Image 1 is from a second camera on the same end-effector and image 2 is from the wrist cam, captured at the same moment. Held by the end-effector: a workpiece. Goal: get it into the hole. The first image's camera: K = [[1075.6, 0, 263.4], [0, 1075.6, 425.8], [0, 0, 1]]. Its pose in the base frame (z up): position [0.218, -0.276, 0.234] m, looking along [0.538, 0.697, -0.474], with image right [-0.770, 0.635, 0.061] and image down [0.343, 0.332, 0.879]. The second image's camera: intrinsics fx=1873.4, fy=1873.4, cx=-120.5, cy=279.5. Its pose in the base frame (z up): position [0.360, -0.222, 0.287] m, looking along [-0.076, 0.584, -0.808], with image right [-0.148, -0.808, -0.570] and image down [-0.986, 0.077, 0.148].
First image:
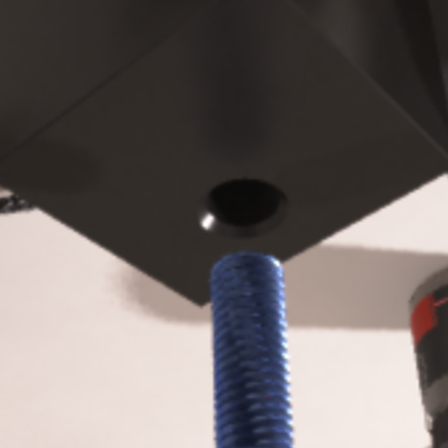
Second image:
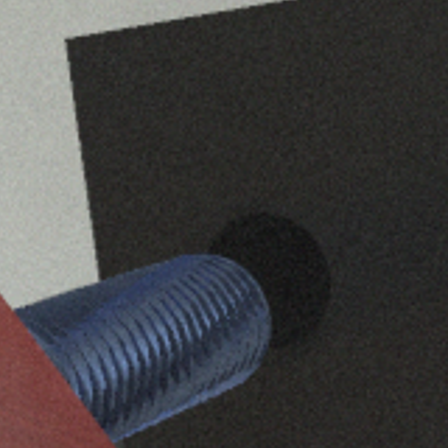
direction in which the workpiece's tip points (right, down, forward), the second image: [0.55, -0.14, 0.82]
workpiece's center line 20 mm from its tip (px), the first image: (250, 350)
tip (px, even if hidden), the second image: (209, 320)
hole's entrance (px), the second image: (258, 283)
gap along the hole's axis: 19.3 mm
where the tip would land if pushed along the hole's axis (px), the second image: (277, 294)
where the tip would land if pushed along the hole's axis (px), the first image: (242, 202)
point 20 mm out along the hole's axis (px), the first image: (248, 281)

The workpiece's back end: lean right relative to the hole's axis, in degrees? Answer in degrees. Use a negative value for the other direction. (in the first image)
-1

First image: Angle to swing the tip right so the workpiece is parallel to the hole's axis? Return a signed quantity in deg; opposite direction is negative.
-1
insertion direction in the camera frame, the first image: [-0.06, -0.88, 0.47]
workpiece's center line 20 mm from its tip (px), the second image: (130, 350)
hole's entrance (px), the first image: (243, 209)

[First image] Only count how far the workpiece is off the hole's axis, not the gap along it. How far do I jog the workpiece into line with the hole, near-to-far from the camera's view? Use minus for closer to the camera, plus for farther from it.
+2.6 mm

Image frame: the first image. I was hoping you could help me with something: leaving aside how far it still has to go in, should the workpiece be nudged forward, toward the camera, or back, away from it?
back
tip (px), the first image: (246, 272)
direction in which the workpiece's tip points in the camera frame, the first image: [-0.04, -0.87, 0.49]
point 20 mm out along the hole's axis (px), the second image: (187, 309)
